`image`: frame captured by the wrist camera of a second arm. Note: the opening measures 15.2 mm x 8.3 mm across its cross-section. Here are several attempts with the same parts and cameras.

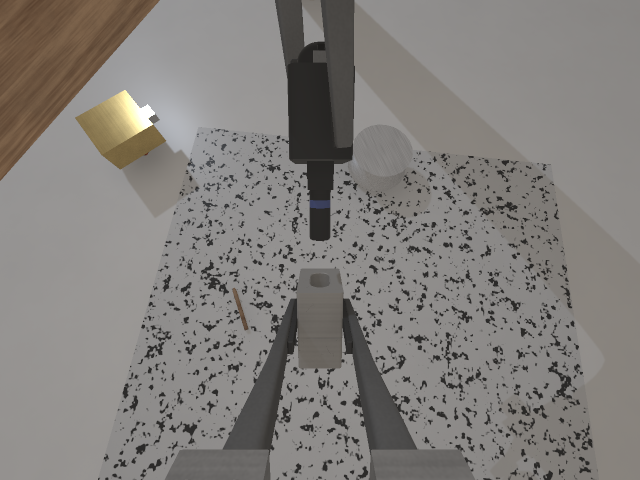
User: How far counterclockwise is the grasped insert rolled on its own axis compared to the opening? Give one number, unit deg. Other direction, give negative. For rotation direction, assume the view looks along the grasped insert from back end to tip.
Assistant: 2
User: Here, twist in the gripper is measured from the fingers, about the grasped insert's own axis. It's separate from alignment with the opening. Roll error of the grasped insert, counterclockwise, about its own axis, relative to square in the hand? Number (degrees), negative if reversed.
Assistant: -17
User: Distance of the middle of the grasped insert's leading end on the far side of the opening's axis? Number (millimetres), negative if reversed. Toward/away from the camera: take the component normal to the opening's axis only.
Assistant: -2.6
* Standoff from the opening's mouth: 19.7 mm

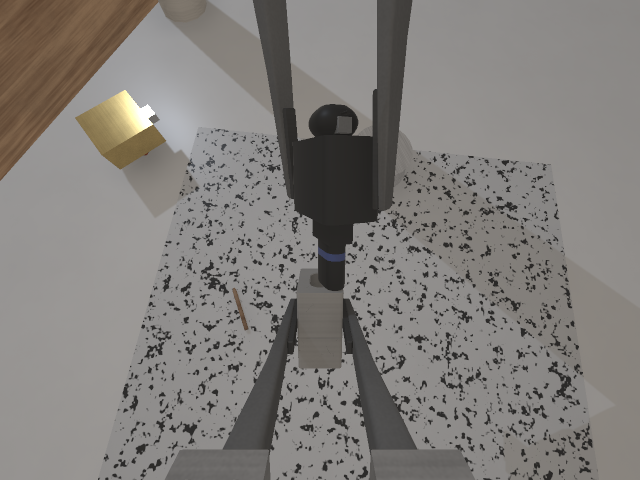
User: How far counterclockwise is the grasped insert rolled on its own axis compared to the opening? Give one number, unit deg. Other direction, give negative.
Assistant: 23
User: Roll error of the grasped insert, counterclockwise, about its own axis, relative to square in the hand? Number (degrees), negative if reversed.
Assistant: -24
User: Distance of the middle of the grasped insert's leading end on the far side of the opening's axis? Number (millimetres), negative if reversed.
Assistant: -4.5
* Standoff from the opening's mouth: 0.1 mm

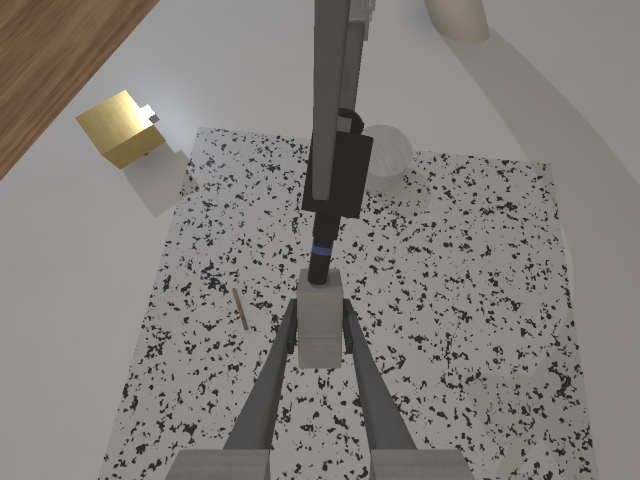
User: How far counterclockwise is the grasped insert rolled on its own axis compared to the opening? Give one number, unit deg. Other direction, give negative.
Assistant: 1
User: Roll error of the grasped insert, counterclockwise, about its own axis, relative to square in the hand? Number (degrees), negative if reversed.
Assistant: 13
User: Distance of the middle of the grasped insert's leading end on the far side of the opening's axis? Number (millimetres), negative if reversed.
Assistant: -2.3
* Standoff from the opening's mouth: 1.2 mm

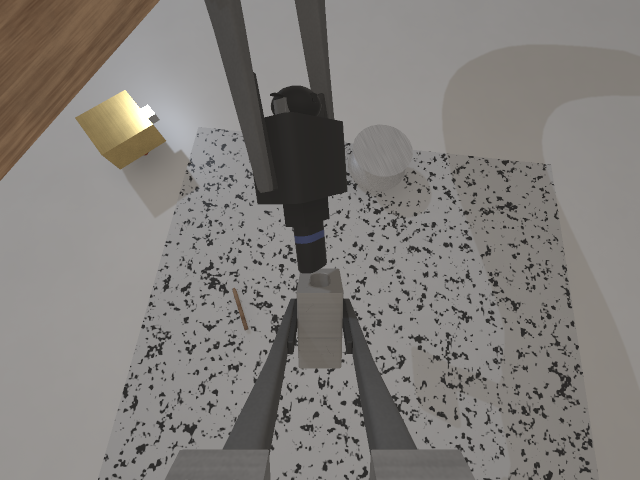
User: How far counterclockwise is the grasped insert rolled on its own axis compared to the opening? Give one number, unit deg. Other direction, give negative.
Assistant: -33
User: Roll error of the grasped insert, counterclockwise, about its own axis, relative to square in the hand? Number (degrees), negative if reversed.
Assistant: 1
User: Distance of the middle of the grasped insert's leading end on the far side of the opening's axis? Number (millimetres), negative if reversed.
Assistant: -2.8
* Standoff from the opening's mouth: 6.6 mm

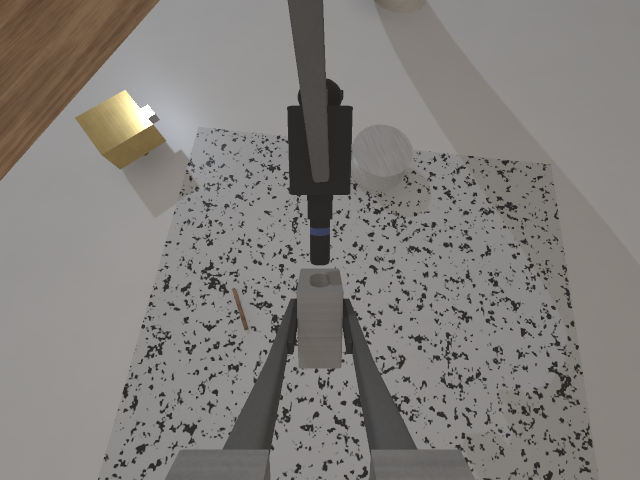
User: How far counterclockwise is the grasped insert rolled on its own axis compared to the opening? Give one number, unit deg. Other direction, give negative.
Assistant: 0
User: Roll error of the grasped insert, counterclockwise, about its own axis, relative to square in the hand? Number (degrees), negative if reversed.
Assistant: 0
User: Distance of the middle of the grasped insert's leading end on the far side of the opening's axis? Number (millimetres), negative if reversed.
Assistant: 0.0
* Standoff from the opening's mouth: 9.1 mm

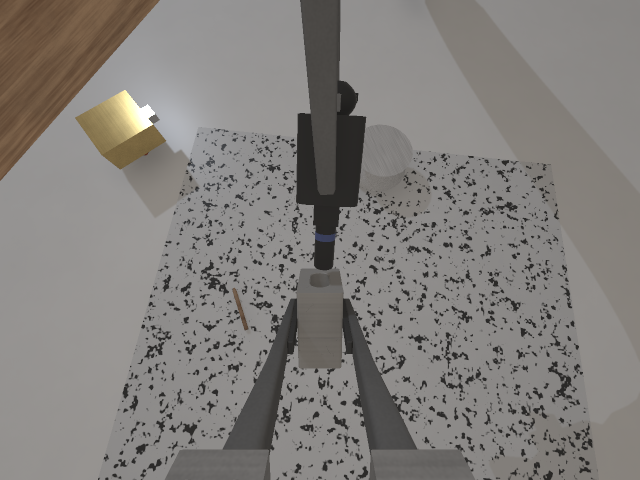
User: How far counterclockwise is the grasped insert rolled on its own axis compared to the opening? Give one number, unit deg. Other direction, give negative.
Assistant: -3
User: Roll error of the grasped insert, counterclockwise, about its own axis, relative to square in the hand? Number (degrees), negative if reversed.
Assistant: 1
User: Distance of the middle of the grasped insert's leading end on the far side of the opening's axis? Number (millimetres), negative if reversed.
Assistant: 0.1
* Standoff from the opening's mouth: 7.7 mm

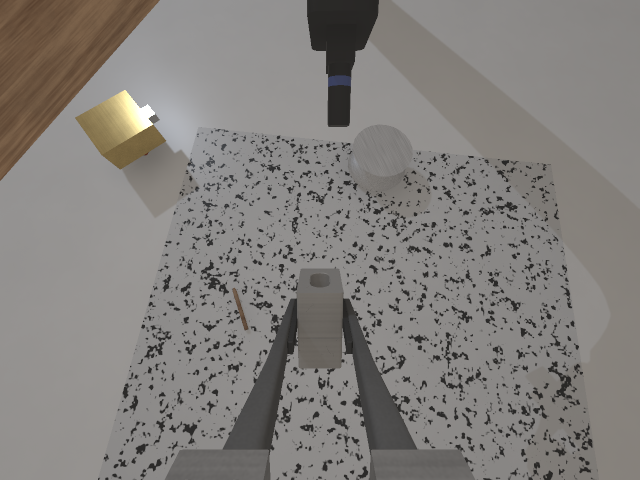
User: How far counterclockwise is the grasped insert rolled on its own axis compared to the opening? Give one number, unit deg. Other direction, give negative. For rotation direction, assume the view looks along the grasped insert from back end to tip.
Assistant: -1
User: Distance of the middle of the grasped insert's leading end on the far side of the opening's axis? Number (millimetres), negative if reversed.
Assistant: 2.5
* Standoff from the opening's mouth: 61.8 mm

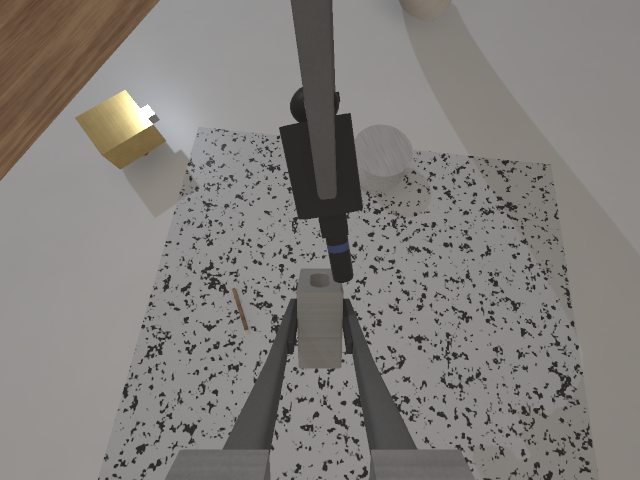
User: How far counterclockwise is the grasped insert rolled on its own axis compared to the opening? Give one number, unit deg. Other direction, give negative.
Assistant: -4
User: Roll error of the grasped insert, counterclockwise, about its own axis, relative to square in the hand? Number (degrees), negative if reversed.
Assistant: 0
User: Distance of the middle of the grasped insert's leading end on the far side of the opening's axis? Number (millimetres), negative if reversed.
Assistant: -7.3
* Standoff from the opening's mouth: 5.7 mm
